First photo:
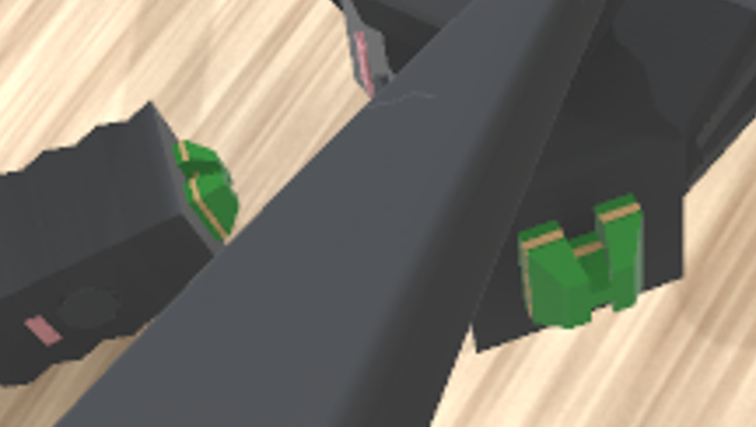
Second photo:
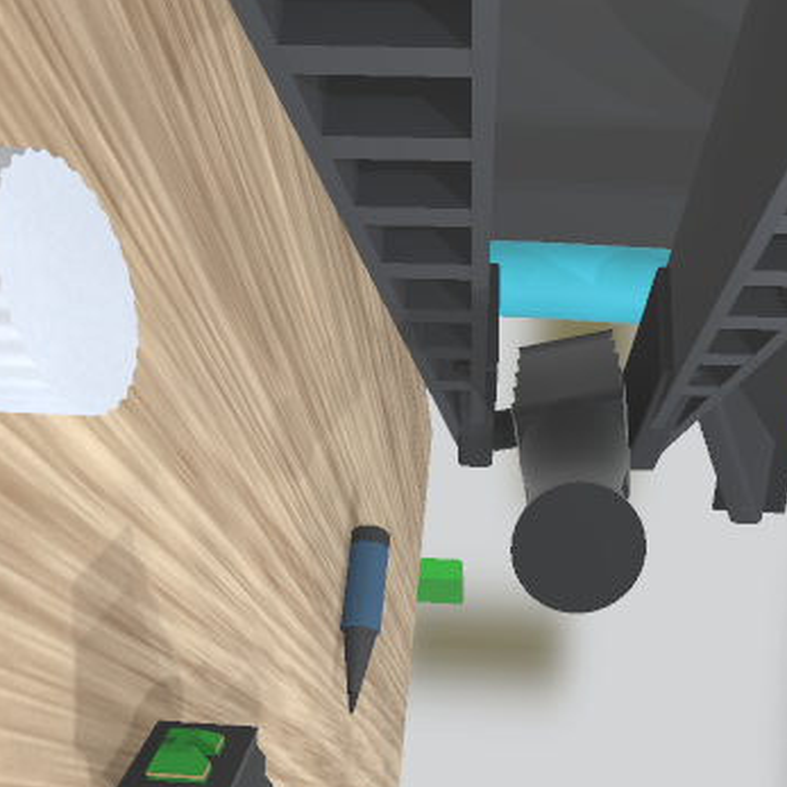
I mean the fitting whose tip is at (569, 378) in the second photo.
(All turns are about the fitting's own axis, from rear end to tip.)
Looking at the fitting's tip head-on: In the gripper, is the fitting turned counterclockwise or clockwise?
Clockwise

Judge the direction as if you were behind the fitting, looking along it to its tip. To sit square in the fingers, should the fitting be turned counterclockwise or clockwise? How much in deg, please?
13° clockwise
